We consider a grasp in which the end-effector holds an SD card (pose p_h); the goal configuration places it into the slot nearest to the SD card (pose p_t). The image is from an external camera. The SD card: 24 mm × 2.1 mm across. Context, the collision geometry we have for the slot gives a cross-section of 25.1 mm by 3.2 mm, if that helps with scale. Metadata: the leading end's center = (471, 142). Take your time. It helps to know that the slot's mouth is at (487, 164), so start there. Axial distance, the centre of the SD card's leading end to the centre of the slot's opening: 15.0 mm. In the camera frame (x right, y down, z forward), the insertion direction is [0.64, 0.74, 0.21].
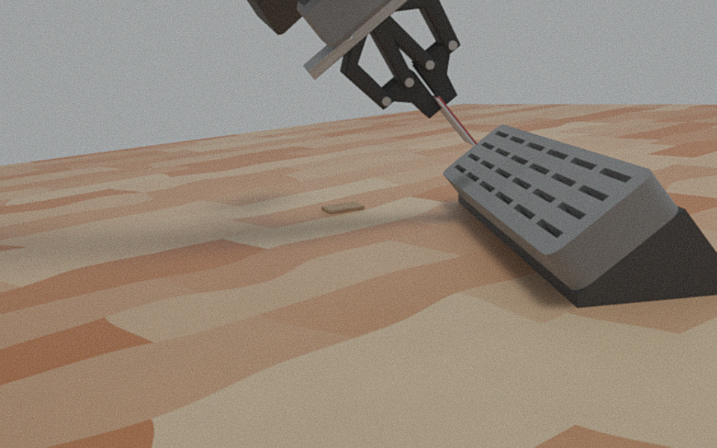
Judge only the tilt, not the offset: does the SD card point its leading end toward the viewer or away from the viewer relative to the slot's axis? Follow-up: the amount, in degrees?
0°
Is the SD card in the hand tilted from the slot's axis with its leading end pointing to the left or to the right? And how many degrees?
0°
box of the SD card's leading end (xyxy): [464, 139, 477, 146]
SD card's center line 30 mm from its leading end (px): (436, 100)
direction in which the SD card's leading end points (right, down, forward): [0.64, 0.74, 0.21]
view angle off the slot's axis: 75°
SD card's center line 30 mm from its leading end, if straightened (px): (437, 99)
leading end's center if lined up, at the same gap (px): (470, 143)
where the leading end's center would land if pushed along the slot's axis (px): (487, 164)
